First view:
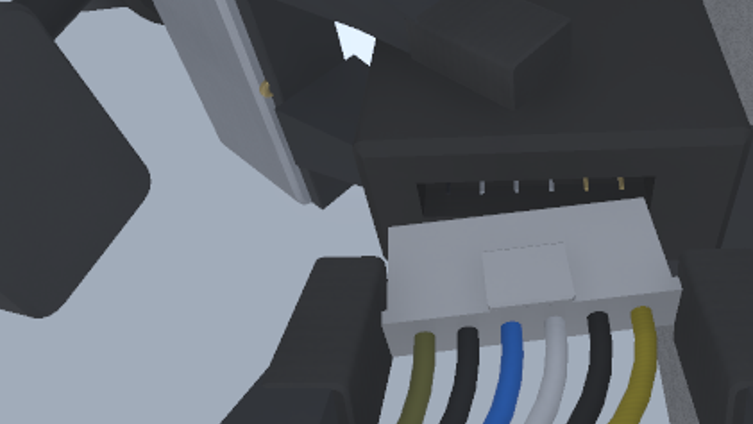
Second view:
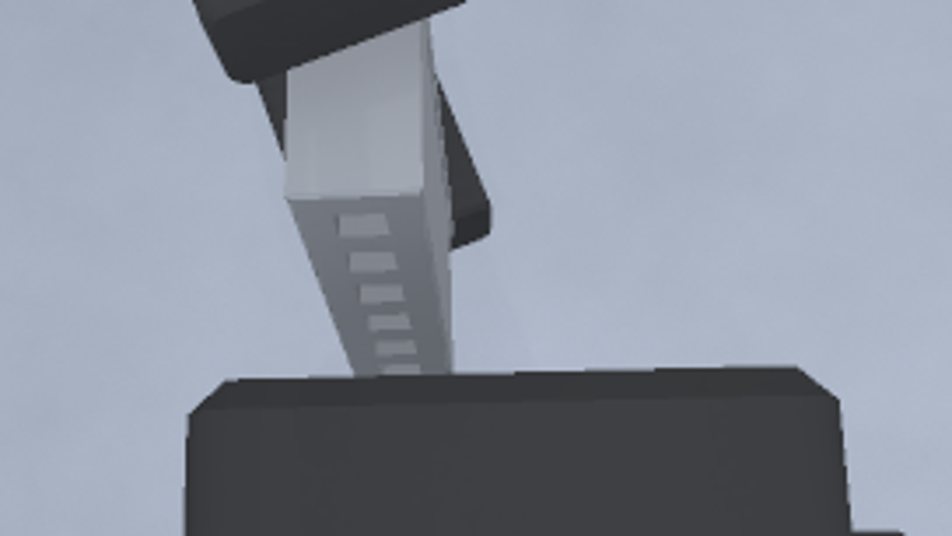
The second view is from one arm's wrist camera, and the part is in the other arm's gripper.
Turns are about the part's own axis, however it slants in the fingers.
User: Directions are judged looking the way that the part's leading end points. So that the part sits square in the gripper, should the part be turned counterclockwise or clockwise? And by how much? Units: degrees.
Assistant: 0°

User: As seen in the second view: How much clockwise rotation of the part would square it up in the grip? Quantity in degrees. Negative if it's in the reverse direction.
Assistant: 0

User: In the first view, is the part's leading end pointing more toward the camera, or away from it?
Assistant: away
